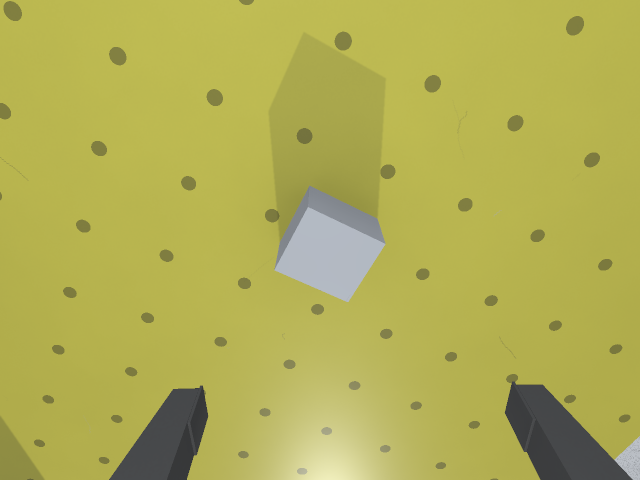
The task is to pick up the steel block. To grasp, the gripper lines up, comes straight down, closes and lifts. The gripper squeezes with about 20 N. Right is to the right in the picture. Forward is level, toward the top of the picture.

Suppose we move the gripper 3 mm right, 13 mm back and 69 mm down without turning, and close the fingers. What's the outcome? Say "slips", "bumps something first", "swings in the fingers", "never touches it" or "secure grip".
never touches it
